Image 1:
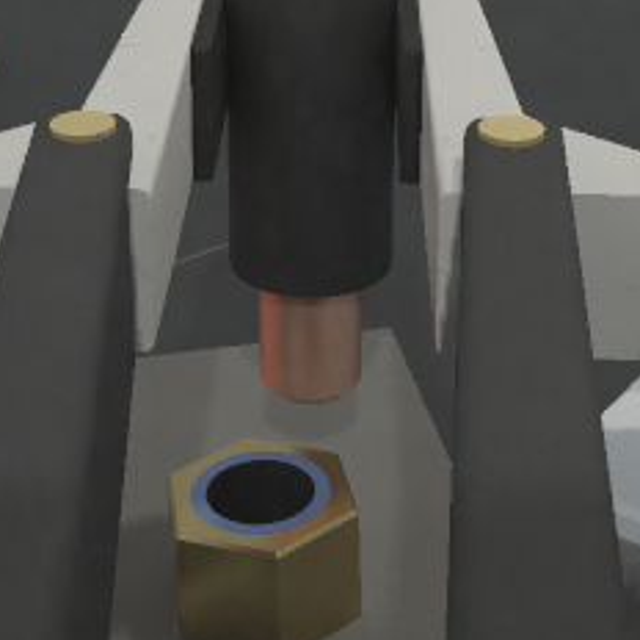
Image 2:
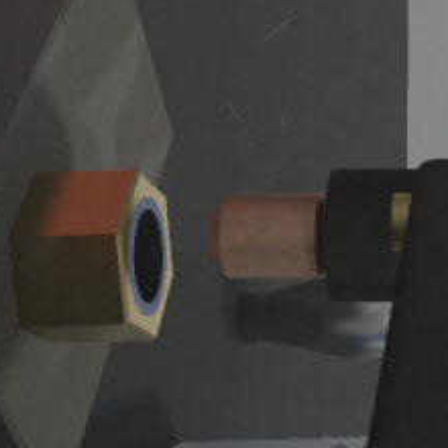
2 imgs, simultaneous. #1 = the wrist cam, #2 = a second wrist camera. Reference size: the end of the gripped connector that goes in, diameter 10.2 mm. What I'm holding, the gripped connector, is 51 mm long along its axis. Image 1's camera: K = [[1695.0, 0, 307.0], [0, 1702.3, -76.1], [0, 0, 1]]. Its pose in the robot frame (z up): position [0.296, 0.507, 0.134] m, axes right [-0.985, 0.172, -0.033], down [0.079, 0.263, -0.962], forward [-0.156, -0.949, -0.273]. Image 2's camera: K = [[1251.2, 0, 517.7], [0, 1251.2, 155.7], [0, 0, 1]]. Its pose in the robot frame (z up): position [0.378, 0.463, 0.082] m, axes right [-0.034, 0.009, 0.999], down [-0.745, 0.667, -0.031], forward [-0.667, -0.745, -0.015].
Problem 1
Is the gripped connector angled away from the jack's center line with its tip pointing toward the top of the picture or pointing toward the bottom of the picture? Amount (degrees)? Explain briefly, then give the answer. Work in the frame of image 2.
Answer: Tip at [217, 235]
10 mm back along its center line: [300, 235]
If it were straight, that would be at [300, 232]
The difference has a component of 2.5 px toward the bottom of the picture
At about 8.36 px/mm, that's 2.5 / 8.36 = 0.3 mm
Its back end leans asin(0.3 / 10) = 2° that way, so its tip points toward the top of the picture
Answer: up, 2°
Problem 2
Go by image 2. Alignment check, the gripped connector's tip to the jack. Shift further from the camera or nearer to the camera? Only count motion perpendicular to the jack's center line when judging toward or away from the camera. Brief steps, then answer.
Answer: Image 2: tip at [217, 235], jack at [148, 256]
Image 1: tip at [310, 385], jack at [260, 491]
Let g be the gap along the axis, d the offset away from image 2's camera, and s the offset downward in image 2
s ≈ -2.2 mm
In image 2 it looks 7.9 mm out along the axis: 0.95 g + 0.3 d = 7.9
In image 1 it looks 5.5 mm across the axis (right is positive): 0.62 d + 0.78 s = 5.5
Solving: g = 4.6 mm, d = 11.6 mm
Answer: nearer
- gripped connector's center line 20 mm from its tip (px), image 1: [311, 202]
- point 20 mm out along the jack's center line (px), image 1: [251, 300]
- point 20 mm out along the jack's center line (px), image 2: [328, 250]
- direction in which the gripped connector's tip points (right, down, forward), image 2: [-1.00, 0.00, 0.00]
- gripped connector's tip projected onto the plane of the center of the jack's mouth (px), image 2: [178, 236]
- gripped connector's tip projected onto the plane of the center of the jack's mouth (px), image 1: [312, 427]
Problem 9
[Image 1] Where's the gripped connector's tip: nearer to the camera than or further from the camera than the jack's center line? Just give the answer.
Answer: further
